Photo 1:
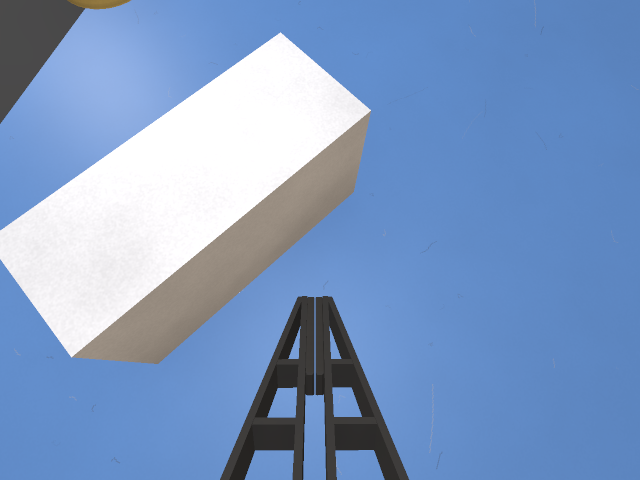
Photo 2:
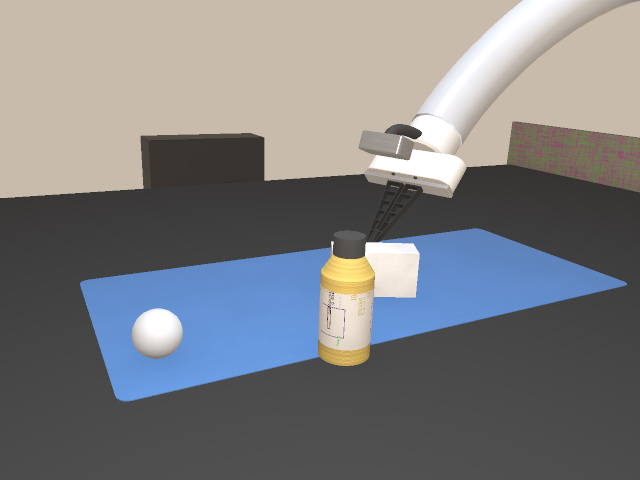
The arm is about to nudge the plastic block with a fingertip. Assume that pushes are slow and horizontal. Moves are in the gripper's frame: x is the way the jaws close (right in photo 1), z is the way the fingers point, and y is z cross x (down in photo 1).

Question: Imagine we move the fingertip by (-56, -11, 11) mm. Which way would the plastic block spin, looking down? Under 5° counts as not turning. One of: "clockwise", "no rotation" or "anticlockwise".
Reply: clockwise

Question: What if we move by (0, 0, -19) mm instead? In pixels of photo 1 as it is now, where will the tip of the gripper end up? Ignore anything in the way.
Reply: (314, 356)

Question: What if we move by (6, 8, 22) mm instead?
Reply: (334, 287)
